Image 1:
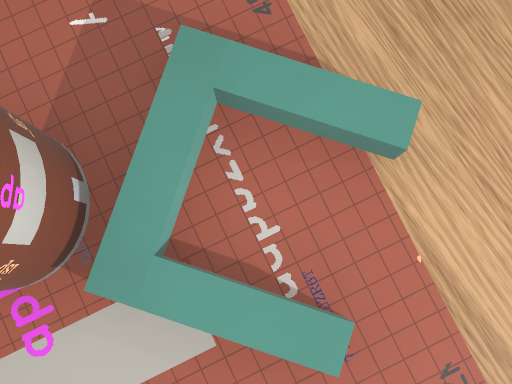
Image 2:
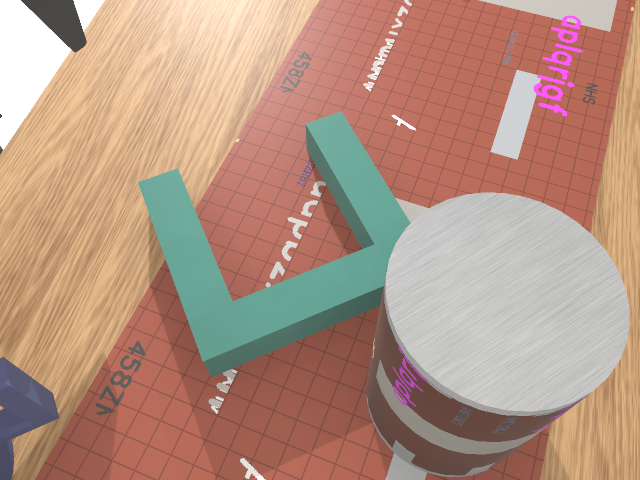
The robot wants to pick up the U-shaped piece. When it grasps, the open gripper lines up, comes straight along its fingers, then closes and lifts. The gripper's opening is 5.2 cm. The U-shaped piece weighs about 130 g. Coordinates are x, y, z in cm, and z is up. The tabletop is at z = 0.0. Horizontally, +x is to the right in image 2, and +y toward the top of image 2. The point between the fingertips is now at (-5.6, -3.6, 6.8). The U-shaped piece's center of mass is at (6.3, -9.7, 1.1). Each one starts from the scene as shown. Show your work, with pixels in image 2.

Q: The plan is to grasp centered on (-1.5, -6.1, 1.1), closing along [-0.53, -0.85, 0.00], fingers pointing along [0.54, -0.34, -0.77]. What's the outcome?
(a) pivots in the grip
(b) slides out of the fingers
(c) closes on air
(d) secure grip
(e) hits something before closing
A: Open fingertips: (114, 227) and (177, 160)
Their height above the table: 1.1 cm
Way in: clear.
The fingers overlap it by 0.6 cm from their tips.
They meet a corner or a slope.
That's too steep for friction to hold.
Answer: b

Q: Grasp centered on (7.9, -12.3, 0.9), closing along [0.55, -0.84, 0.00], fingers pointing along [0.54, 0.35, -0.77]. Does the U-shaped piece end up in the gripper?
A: Open fingertips: (293, 259) and (351, 340)
Their height above the table: 0.9 cm
Way in: clear.
The fingers overlap it by 2.2 cm from their tips.
Width at the pads: 2.6 cm
Once gripped, the pads press on it head-on.
Weight: about 130 g
Center of mass: (289, 249)
The pads can hold that.
Answer: Yes
